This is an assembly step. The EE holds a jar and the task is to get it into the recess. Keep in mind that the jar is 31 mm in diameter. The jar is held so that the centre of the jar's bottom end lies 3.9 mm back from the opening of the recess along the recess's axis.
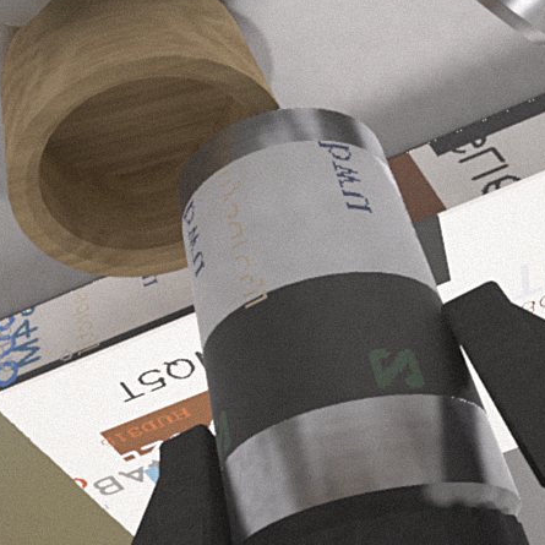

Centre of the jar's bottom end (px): [277, 171]
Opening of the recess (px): [153, 179]
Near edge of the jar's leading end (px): [259, 113]
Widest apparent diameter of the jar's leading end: 180 px
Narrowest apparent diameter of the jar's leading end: 112 px
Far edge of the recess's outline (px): [185, 249]
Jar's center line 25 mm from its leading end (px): [316, 315]
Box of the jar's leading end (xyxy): [189, 108, 365, 225]
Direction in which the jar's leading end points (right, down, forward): [-0.12, -0.76, 0.64]
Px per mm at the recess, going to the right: 6.5
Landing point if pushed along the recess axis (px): [269, 156]
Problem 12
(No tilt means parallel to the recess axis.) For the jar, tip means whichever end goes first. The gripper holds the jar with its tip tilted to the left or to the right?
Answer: The tip is tilted to the right.
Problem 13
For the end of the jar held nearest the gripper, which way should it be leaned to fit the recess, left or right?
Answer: right
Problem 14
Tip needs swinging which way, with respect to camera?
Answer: Away from the camera.
